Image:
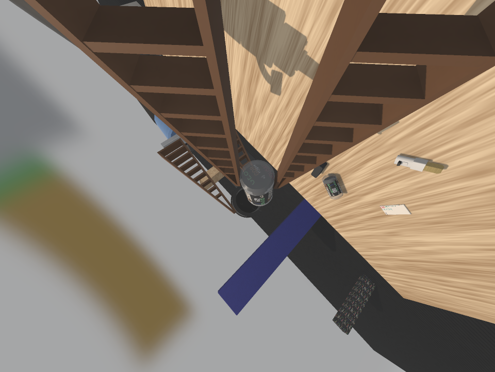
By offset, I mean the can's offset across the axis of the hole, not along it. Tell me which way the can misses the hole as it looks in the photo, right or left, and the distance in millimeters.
Right, 7 millimeters

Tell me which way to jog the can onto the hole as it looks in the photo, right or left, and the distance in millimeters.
Left, 7 millimeters

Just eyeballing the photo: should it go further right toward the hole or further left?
It should go further left.

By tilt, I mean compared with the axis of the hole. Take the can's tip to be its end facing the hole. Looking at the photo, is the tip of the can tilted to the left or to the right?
To the right.

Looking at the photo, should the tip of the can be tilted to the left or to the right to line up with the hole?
To the left.

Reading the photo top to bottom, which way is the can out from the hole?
Toward the top

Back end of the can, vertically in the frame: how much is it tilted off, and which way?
8°, up

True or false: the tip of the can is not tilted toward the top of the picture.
True
